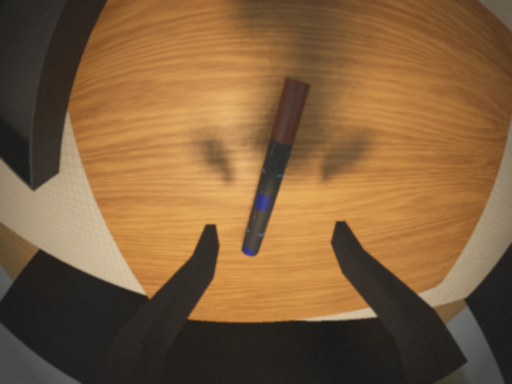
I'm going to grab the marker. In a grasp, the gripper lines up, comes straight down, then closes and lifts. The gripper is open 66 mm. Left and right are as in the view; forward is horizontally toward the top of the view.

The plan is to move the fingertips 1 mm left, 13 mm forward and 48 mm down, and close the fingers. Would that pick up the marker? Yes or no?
Yes
